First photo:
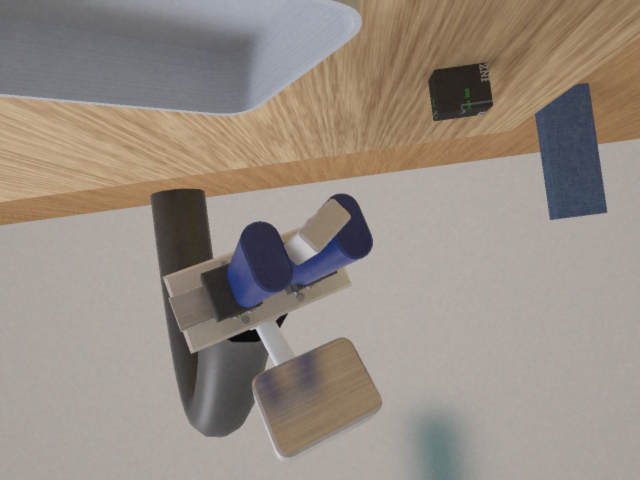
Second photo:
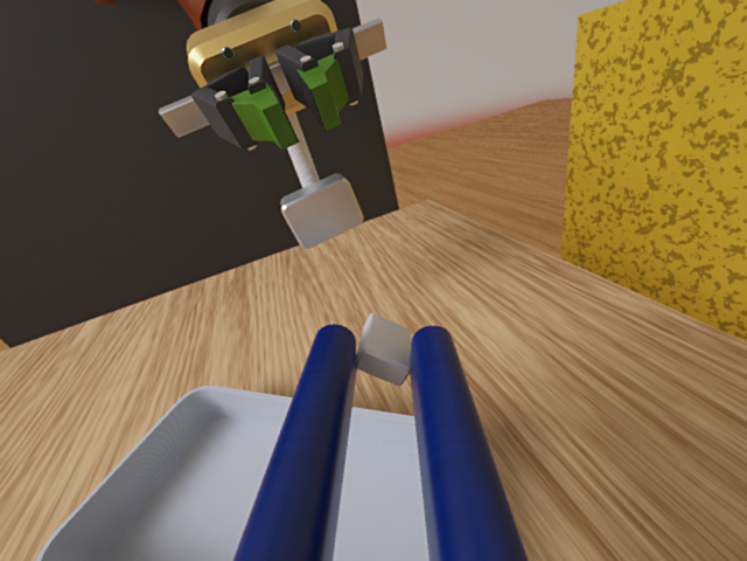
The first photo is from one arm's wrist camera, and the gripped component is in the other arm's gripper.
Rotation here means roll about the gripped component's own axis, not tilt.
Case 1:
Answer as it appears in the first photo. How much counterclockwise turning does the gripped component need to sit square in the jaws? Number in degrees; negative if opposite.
-25
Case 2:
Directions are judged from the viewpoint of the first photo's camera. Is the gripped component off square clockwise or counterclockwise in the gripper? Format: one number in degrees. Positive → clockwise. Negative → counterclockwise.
-25
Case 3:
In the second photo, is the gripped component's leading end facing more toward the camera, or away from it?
away
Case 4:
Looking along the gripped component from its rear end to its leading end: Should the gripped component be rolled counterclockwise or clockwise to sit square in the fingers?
counterclockwise
